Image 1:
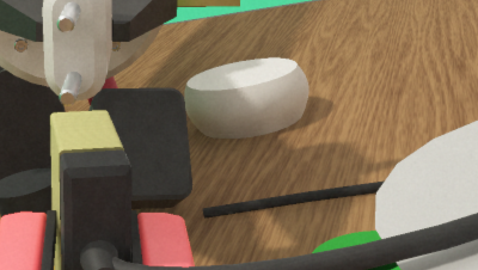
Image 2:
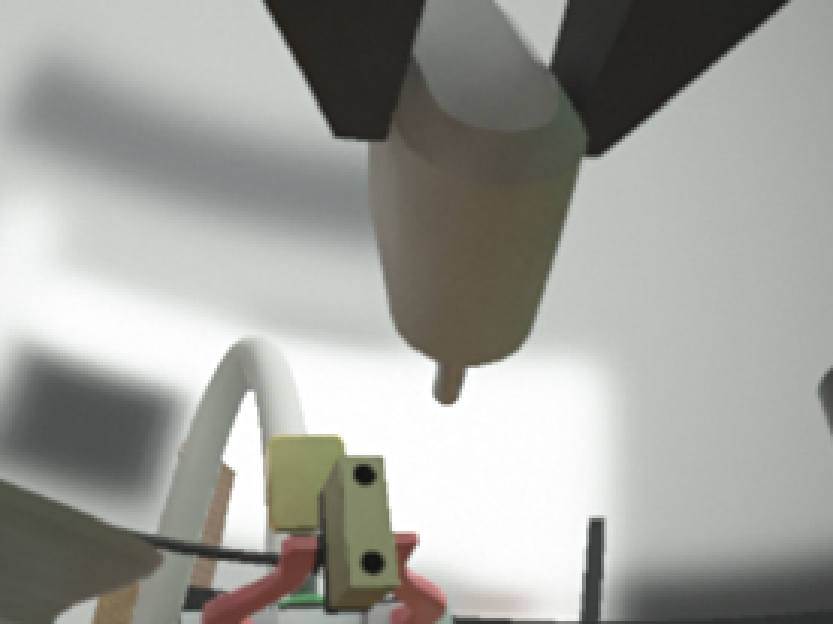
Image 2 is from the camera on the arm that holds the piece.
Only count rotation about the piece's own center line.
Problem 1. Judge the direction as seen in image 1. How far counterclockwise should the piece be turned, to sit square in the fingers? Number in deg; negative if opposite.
-2.5

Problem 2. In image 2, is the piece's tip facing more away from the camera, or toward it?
away

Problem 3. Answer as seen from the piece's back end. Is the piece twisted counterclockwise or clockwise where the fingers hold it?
clockwise
